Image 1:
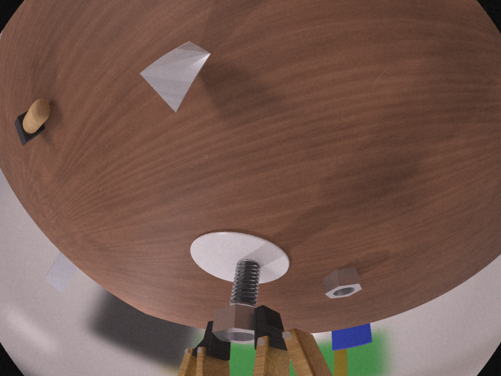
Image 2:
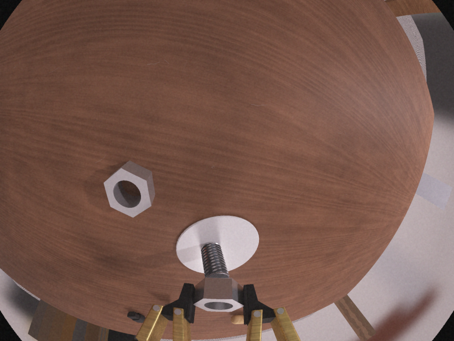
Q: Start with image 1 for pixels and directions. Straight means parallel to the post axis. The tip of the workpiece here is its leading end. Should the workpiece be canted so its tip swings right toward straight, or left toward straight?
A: Right

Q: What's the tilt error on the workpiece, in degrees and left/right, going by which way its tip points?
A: 6° left

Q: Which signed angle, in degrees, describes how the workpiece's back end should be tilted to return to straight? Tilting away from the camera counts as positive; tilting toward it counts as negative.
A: +12°

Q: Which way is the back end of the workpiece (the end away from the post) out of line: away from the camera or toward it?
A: Toward it
